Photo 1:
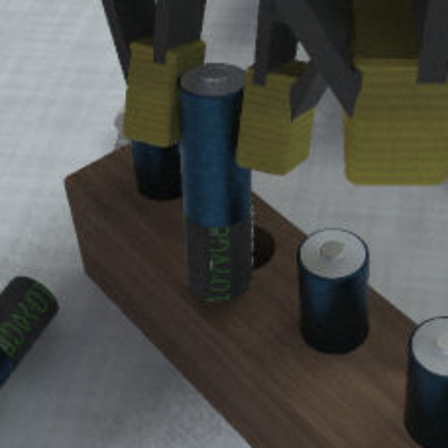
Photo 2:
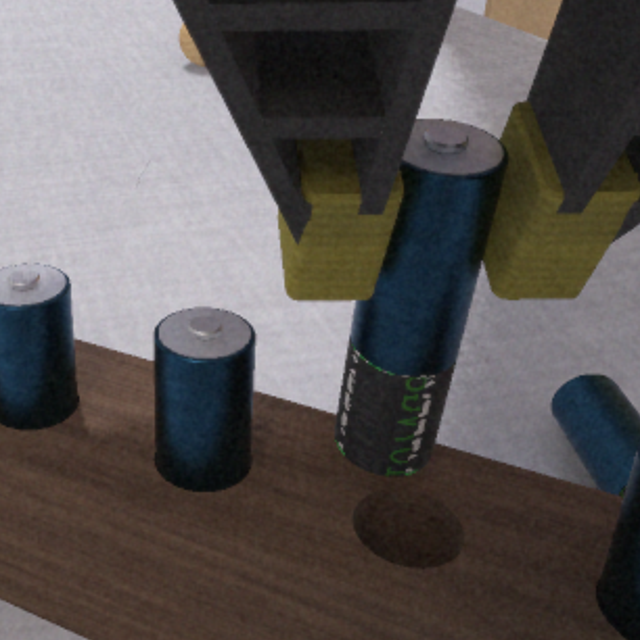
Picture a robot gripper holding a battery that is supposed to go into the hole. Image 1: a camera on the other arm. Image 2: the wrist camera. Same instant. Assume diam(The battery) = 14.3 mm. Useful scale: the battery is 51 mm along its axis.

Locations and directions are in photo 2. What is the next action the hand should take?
Swing the battery's upper end 3 degrees left and 9 degrees away from the camera, pivoting on its tip. Move the battery 4.9 mm right and 12.8 mm towards the camera. Then slide it straight in.
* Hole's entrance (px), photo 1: (243, 247)
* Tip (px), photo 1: (219, 280)
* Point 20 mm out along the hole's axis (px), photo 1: (237, 183)
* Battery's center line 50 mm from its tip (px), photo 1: (213, 78)
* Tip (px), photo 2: (382, 439)
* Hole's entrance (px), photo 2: (407, 526)
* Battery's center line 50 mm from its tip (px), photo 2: (444, 145)
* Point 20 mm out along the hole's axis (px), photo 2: (425, 407)
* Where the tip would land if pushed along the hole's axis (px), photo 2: (380, 459)
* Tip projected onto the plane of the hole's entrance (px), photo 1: (221, 292)
